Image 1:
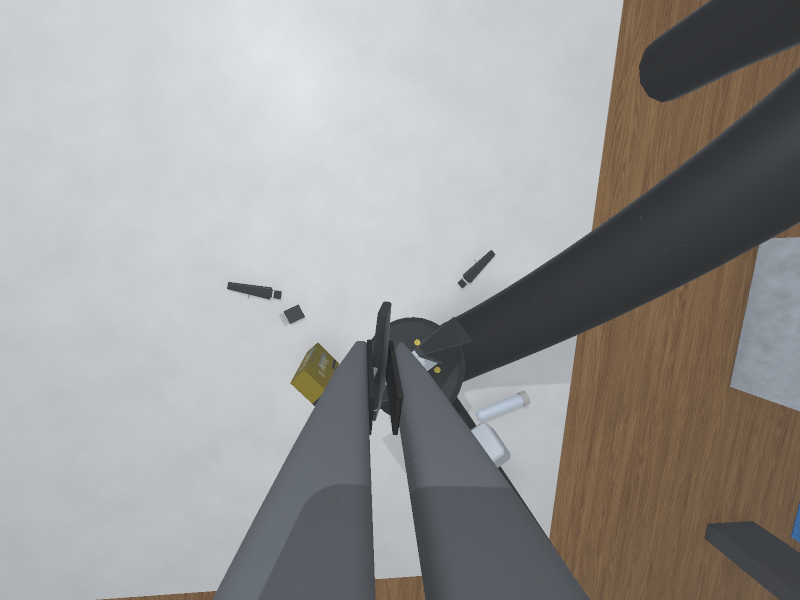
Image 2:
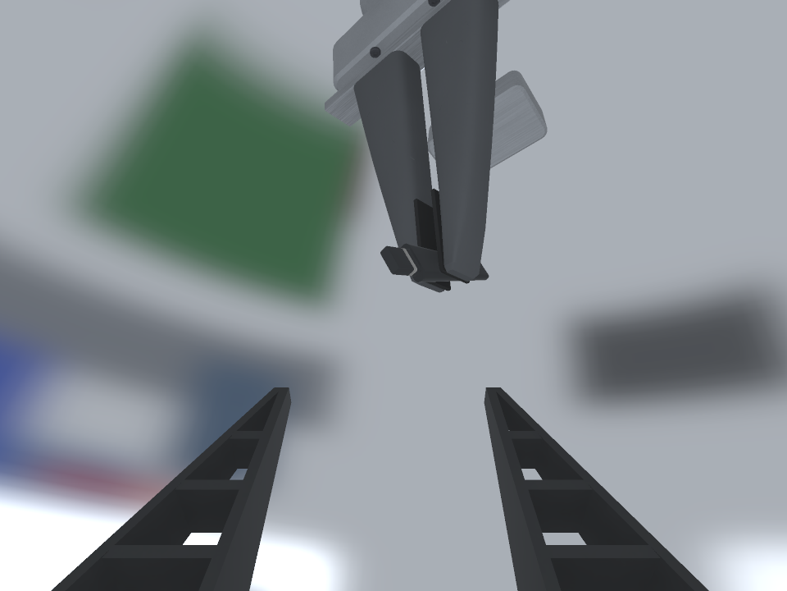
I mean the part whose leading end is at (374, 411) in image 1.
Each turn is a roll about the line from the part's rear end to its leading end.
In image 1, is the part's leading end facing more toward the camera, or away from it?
Away
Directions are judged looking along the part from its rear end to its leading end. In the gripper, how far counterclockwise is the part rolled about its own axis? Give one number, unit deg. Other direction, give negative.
-18
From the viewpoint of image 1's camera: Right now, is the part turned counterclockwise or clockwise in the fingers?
Clockwise
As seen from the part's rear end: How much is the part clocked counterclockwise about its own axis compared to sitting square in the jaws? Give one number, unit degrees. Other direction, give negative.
-18
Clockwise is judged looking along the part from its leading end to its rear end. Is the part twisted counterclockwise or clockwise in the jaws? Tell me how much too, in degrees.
Counterclockwise, 18 degrees
